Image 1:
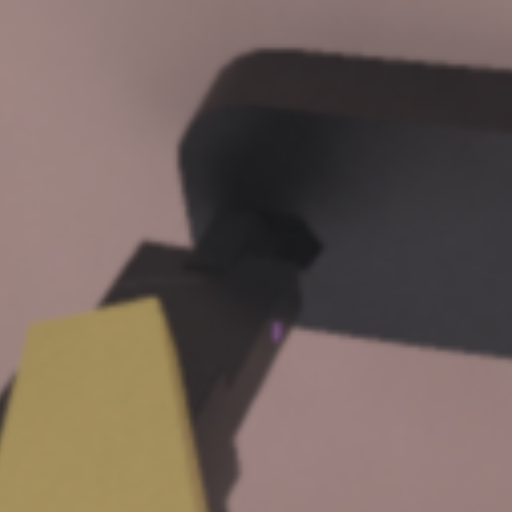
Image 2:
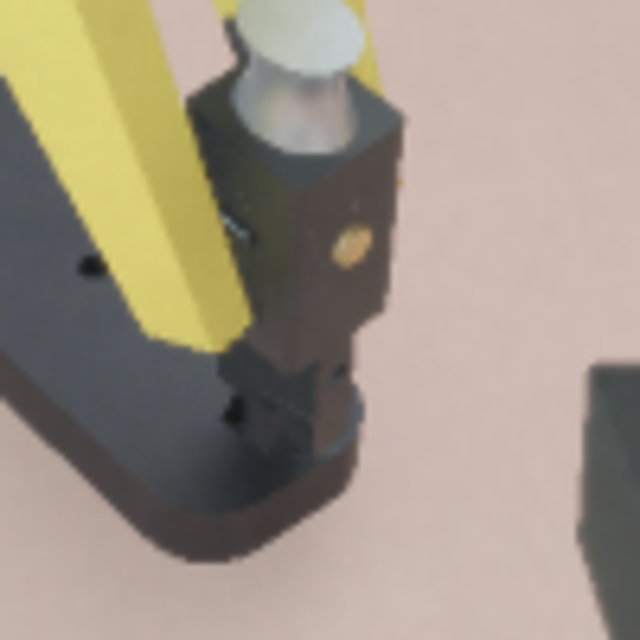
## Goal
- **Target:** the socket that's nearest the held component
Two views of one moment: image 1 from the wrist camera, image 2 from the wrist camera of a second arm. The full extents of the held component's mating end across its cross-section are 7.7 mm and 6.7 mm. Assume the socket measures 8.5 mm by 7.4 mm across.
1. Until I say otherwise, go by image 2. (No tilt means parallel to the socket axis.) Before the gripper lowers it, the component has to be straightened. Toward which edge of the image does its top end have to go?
Right

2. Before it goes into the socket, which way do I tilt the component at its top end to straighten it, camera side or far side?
Far side

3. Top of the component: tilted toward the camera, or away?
Toward

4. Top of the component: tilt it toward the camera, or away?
Away

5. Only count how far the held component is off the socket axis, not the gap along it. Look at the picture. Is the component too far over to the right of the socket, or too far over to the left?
right

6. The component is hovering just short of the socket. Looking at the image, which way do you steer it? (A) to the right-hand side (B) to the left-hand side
B

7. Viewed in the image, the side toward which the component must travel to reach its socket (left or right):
Left

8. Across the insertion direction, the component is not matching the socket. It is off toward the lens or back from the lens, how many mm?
Toward the lens, 2.7 mm.
